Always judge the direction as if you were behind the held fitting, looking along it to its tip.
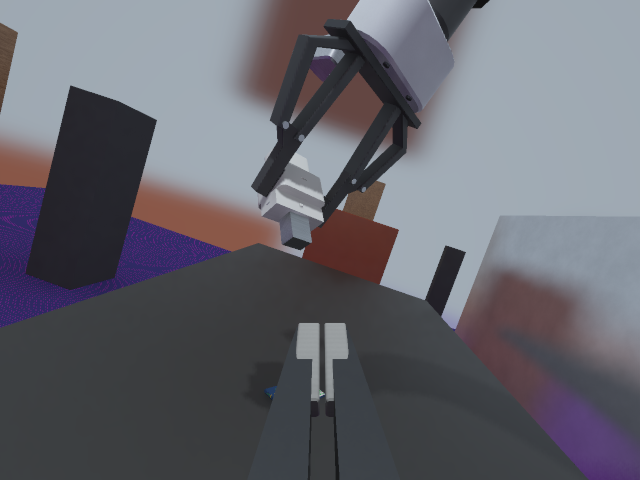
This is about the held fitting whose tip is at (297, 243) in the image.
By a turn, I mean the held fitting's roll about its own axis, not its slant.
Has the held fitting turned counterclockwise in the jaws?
No
